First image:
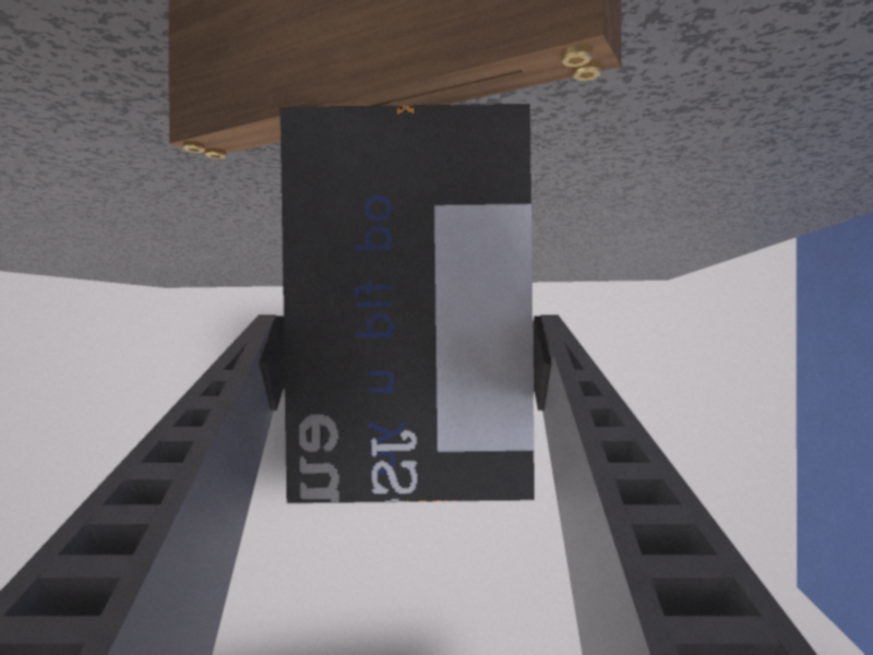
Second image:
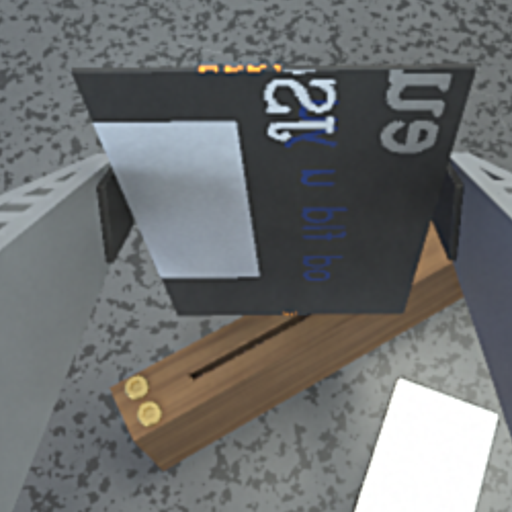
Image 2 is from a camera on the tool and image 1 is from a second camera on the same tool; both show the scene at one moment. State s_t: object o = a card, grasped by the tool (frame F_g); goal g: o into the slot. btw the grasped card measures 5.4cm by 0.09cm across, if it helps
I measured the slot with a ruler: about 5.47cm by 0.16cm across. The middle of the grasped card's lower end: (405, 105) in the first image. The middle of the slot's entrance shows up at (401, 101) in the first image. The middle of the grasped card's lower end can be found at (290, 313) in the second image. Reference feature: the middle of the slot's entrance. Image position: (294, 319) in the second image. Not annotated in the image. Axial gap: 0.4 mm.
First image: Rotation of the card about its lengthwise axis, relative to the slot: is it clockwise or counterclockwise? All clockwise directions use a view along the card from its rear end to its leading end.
clockwise

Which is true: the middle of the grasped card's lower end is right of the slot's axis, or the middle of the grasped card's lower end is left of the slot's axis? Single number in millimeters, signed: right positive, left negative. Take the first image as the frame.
0.9

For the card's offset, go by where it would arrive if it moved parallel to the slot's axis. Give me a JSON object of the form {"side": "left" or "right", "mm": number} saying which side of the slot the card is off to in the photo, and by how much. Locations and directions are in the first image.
{"side": "right", "mm": 0.9}

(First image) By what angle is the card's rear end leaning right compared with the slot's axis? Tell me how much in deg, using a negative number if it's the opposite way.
1

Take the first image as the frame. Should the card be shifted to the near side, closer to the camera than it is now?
Yes

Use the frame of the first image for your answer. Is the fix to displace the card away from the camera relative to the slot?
No
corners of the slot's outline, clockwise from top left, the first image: (304, 122), (515, 72), (519, 75), (309, 124)
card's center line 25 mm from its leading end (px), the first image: (406, 221)
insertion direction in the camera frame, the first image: [0.00, -1.00, 0.00]
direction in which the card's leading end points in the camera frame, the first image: [-0.01, -1.00, -0.01]
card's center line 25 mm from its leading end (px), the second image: (287, 267)
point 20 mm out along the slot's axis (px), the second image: (293, 285)
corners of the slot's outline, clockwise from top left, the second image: (192, 371), (385, 266), (389, 271), (195, 377)
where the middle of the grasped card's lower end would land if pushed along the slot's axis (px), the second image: (290, 314)
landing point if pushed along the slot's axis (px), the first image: (405, 103)
